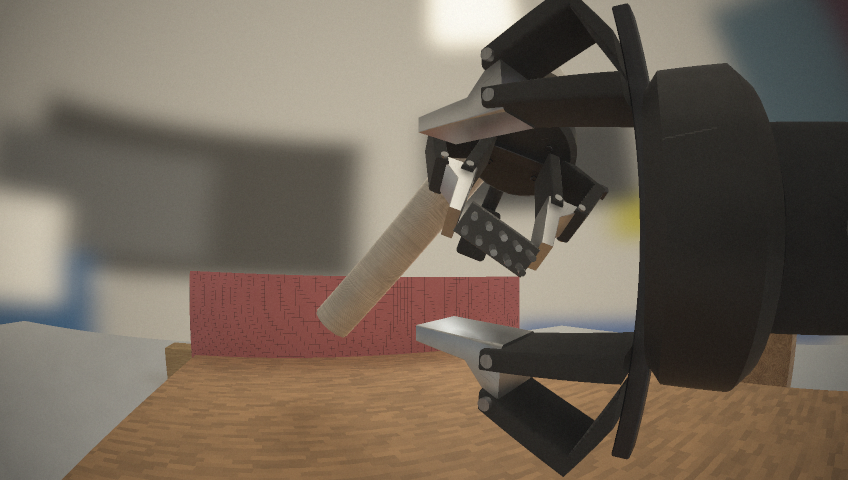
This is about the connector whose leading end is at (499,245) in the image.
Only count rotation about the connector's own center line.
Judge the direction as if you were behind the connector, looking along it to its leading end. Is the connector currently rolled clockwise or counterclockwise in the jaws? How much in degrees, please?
counterclockwise, 14 degrees
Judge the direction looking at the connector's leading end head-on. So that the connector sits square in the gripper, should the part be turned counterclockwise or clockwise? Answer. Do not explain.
counterclockwise
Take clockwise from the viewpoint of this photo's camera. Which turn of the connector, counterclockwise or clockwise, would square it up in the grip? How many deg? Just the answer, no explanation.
counterclockwise, 14 degrees
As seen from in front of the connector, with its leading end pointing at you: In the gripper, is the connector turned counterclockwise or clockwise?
clockwise
